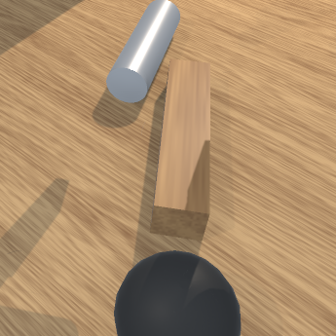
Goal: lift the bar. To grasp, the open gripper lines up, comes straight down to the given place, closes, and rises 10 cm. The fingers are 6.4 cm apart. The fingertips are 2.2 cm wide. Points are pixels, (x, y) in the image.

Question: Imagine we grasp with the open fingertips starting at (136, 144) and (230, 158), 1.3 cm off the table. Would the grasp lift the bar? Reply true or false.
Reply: true
